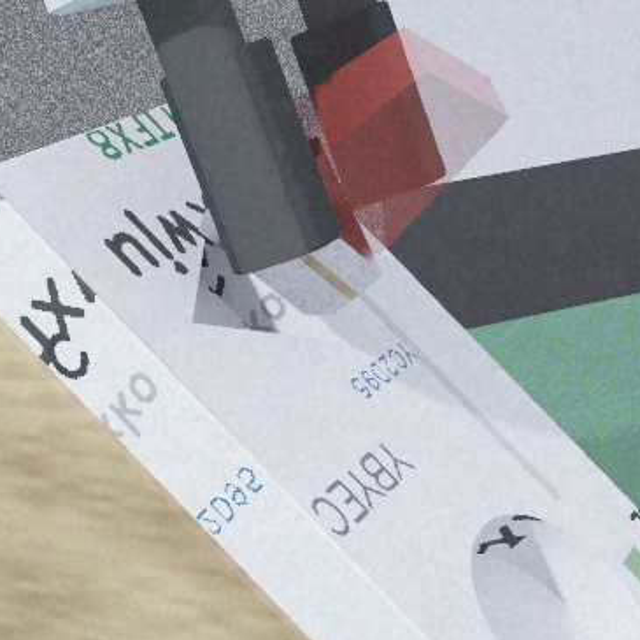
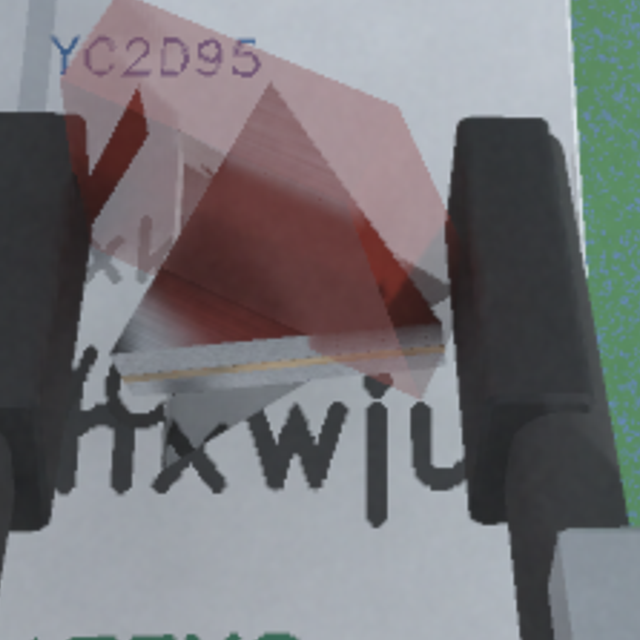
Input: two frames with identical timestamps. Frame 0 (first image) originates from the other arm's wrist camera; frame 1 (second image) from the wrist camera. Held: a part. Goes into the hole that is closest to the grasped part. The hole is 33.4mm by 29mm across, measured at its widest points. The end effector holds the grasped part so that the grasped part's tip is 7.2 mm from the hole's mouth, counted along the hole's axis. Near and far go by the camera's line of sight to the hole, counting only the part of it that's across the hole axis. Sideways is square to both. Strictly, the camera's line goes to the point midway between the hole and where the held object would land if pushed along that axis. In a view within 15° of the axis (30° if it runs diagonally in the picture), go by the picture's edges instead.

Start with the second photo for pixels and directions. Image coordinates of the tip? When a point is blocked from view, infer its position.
[292, 309]

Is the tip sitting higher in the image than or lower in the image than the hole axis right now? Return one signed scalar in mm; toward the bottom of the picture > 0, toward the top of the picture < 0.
3.3

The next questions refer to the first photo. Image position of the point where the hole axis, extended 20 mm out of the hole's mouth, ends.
[318, 205]

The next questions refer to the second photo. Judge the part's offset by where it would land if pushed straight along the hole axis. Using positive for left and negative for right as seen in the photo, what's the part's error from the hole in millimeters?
-2.5 mm

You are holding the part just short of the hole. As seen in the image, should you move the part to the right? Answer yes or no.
No

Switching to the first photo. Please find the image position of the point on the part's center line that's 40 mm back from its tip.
[437, 92]

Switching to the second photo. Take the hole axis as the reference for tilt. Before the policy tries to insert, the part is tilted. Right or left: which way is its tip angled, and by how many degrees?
Right, 8 degrees

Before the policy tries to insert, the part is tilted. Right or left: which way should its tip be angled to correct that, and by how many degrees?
Left, 8 degrees

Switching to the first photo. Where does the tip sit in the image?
[253, 248]

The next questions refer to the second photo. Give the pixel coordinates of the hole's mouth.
[268, 291]

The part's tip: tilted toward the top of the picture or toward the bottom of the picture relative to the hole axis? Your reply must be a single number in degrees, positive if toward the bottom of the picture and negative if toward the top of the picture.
8

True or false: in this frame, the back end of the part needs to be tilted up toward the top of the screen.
False

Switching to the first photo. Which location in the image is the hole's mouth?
[251, 288]

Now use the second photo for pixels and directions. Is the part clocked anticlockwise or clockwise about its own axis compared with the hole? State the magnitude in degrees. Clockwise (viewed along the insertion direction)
Clockwise, 27°

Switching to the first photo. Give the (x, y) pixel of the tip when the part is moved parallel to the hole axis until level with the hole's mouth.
[230, 277]

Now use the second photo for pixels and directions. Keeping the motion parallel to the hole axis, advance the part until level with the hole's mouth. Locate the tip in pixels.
[291, 325]

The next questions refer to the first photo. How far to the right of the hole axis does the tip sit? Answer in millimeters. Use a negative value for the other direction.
-3.8

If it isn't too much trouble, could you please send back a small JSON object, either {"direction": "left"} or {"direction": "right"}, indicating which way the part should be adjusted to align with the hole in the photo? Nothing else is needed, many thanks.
{"direction": "right"}
